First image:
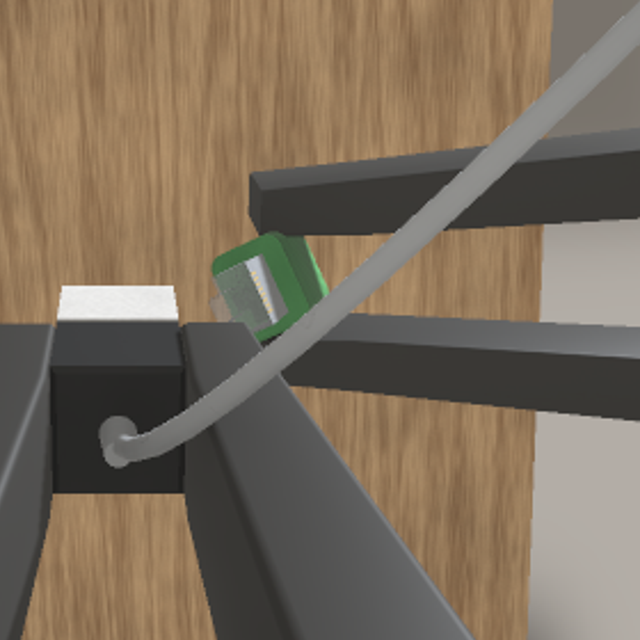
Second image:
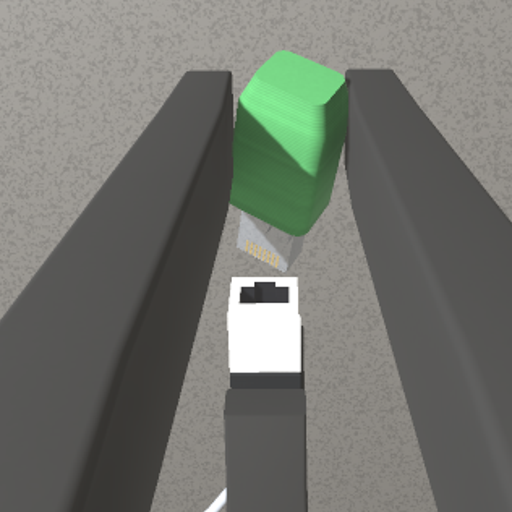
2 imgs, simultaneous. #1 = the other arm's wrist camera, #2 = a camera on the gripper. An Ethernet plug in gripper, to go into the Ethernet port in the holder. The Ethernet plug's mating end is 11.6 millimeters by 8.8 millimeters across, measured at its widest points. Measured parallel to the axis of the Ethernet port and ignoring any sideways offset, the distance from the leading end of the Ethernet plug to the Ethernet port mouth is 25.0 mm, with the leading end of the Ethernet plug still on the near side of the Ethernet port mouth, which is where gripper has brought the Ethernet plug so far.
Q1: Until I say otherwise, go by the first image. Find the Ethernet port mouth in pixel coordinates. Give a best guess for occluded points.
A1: [117, 339]
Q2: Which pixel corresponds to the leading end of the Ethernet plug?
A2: [241, 301]
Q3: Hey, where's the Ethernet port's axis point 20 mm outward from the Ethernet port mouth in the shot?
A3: [117, 299]
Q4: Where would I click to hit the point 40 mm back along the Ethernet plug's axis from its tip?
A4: [284, 273]
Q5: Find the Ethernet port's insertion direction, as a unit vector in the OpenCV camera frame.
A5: [0.00, 0.33, -0.94]
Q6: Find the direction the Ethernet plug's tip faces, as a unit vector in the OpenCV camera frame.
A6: [-0.32, 0.18, -0.93]
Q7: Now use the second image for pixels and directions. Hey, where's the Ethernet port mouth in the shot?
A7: [264, 294]
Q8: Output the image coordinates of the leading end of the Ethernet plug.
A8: [268, 250]
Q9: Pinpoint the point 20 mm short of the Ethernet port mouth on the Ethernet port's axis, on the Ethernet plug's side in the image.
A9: [262, 221]
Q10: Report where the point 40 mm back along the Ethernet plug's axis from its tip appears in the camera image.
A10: [296, 100]
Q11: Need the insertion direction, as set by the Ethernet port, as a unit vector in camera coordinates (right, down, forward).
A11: [0.02, 0.94, 0.34]
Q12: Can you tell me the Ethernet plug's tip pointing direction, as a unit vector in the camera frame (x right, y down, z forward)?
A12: [-0.12, 0.77, 0.62]
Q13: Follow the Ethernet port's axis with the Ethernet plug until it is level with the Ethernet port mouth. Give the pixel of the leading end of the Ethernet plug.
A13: [270, 351]
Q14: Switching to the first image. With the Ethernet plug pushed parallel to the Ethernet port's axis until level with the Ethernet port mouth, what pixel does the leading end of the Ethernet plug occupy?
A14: [259, 350]
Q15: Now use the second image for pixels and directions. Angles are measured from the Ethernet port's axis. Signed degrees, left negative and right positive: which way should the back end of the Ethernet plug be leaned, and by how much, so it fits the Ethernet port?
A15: -8°
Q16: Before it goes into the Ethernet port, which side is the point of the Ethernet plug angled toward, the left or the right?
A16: It's angled toward the left.
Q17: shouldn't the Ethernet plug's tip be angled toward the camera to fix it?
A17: yes
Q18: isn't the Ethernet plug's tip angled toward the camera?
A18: no
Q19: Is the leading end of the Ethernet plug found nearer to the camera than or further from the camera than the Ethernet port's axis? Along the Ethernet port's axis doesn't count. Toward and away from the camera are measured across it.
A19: nearer
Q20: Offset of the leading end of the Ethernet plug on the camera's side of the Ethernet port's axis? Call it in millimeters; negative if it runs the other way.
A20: +21.1
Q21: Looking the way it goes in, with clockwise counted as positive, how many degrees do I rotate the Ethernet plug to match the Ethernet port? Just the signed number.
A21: -27
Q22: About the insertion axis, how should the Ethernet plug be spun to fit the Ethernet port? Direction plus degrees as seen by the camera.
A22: CCW 27°
